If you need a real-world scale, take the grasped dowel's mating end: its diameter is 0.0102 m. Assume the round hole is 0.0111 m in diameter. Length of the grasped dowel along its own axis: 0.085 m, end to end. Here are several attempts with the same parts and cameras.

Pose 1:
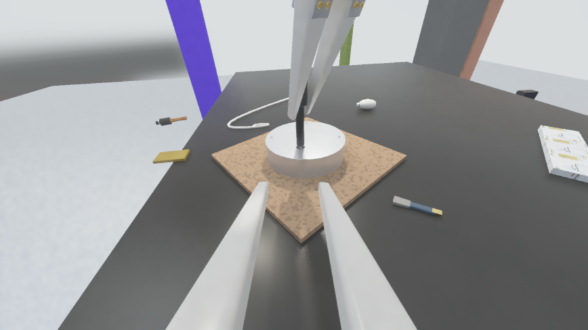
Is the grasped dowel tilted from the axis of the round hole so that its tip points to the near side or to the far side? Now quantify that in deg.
0°
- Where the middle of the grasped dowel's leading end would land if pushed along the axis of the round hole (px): (300, 146)

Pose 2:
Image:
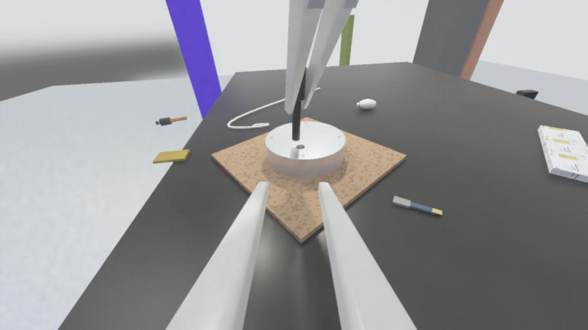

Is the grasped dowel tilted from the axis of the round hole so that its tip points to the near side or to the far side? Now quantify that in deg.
Far side, 1°
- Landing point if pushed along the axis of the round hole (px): (296, 145)

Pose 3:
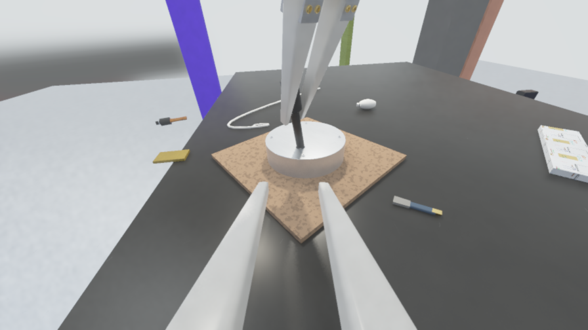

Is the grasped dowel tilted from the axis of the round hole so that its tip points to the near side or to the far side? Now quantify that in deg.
Far side, 9°
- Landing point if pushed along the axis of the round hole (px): (300, 146)

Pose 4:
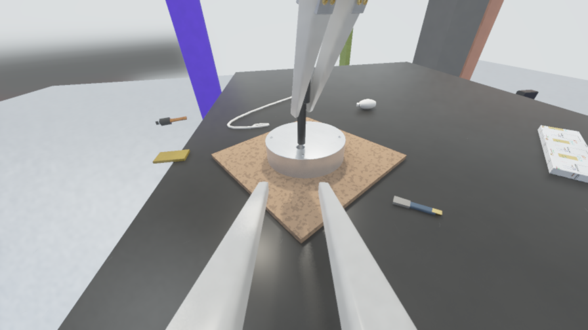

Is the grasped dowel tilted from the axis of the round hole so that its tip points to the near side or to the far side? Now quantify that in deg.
Near side, 3°
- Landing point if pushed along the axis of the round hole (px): (301, 147)

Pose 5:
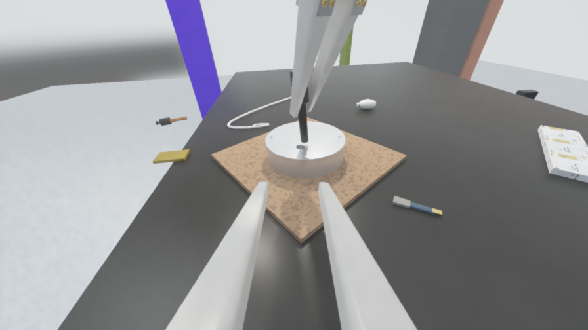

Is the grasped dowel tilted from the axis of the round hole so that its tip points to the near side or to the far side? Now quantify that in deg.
Far side, 1°
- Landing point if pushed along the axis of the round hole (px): (304, 144)

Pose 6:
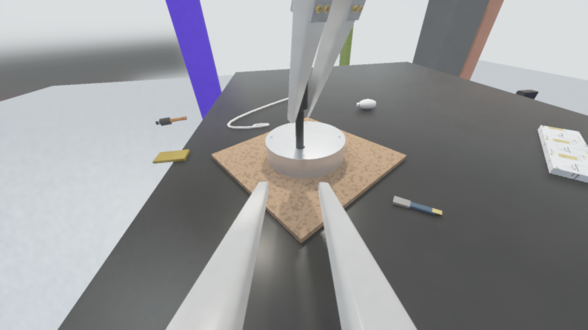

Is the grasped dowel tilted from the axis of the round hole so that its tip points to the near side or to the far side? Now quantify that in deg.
Far side, 2°
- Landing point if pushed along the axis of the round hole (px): (299, 147)

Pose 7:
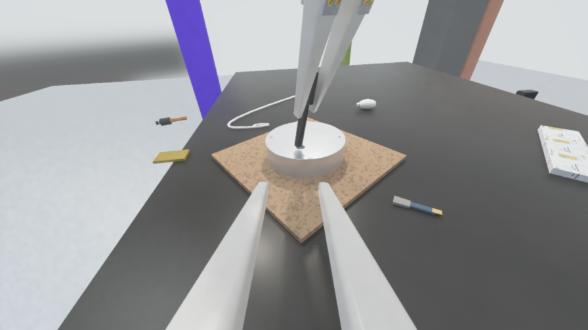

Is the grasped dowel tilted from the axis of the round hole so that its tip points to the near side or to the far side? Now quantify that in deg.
Near side, 9°
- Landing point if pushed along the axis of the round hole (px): (298, 150)

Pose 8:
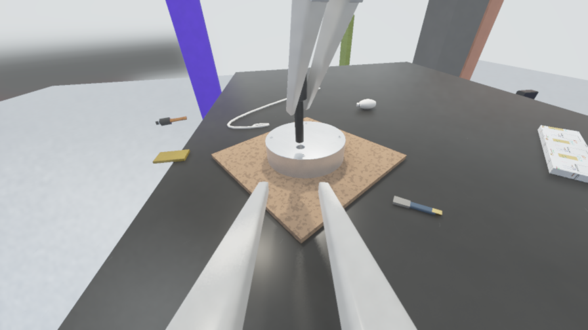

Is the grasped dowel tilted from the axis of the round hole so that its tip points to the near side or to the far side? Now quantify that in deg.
0°
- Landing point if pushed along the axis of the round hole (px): (299, 150)
